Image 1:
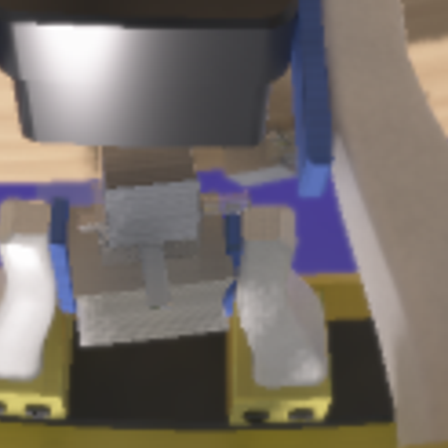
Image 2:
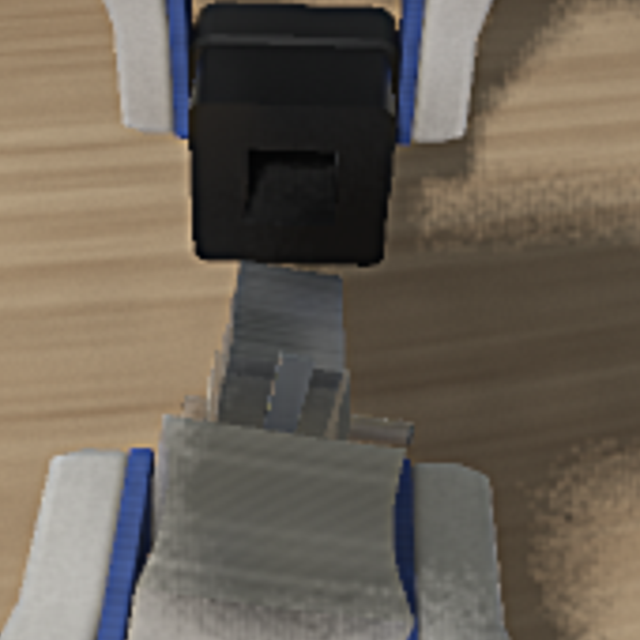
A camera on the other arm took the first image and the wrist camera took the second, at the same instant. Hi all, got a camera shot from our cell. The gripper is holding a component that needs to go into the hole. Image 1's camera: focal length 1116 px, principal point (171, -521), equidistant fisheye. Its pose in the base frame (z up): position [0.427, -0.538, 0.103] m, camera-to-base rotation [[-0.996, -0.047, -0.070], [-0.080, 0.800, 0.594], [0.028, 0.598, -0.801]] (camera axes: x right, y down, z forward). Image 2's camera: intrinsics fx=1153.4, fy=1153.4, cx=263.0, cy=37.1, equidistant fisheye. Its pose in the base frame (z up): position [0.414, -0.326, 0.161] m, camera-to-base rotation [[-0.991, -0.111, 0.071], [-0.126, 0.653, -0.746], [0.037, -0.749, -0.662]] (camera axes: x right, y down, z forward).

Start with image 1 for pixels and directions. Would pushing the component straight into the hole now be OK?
Not yet. Roll the component 9° anticlockwise, as seen from its tail end. Then guide it straight in.
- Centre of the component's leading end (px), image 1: (146, 149)
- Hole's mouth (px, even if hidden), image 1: (145, 52)
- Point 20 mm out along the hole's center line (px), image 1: (146, 142)
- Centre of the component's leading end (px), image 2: (282, 304)
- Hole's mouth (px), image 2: (289, 188)
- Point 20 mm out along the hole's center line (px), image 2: (283, 295)
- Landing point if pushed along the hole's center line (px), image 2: (289, 188)
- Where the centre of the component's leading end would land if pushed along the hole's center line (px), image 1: (145, 52)
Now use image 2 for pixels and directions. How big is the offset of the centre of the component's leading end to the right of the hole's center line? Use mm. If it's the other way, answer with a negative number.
0.0
